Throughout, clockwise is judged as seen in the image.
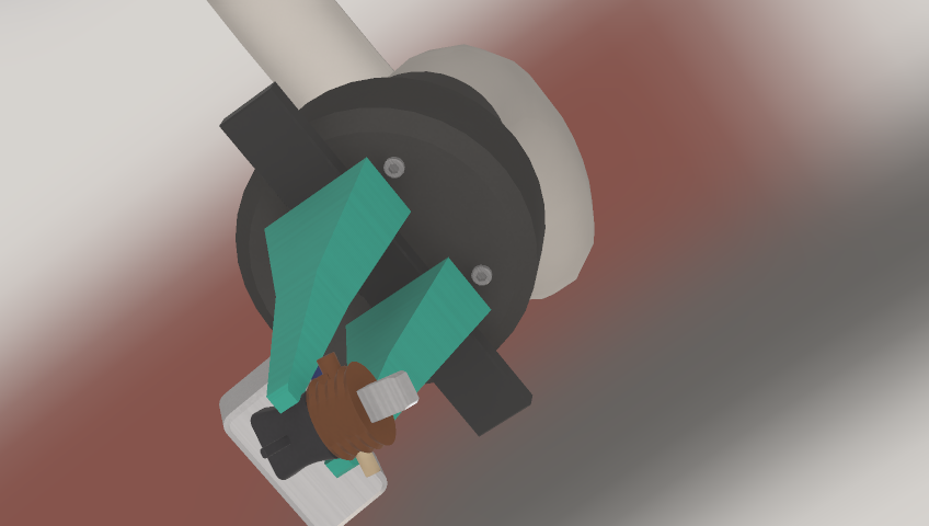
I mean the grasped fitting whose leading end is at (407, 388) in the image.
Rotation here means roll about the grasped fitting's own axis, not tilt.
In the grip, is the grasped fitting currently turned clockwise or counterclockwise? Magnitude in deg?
18.9 deg clockwise
